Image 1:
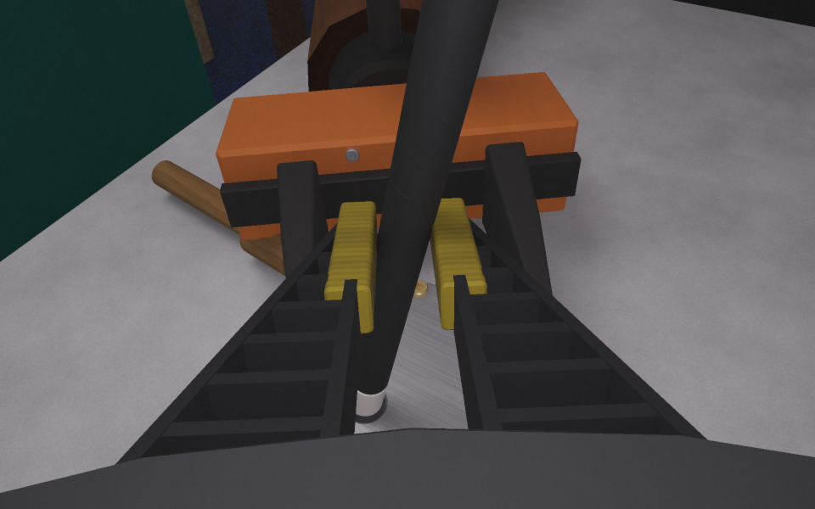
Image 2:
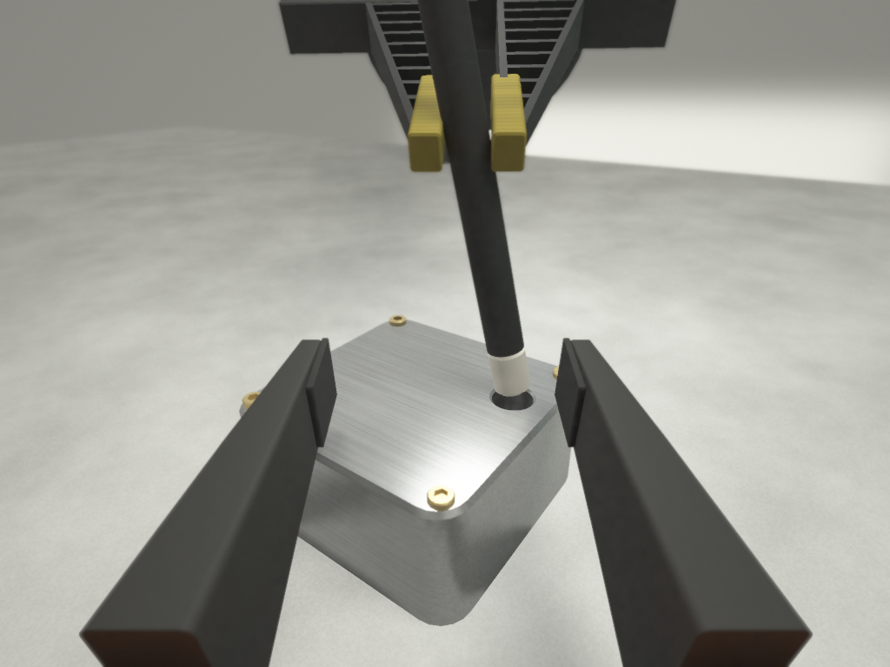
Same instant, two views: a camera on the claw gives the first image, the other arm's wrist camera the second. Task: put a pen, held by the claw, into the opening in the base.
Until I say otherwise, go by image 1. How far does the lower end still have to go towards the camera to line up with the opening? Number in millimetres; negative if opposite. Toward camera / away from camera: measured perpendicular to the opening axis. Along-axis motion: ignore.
-0.8

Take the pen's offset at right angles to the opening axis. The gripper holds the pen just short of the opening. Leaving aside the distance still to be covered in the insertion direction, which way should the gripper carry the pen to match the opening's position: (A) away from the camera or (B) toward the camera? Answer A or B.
A

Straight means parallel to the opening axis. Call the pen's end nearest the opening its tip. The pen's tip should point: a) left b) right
b

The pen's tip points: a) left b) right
a

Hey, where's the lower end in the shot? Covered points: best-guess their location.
(364, 401)

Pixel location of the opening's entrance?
(365, 402)

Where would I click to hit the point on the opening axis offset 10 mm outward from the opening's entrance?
(362, 384)

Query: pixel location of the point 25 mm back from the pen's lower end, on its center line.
(376, 351)

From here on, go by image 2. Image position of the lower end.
(512, 388)

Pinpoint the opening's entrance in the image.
(512, 397)

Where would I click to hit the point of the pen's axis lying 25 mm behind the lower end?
(497, 304)

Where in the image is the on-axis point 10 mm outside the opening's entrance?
(514, 365)

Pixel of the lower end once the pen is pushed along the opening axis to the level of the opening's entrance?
(512, 395)

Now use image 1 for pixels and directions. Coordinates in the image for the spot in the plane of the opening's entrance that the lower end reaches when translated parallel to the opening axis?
(364, 405)

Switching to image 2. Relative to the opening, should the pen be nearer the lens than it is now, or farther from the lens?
Nearer

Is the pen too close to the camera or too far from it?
Too far
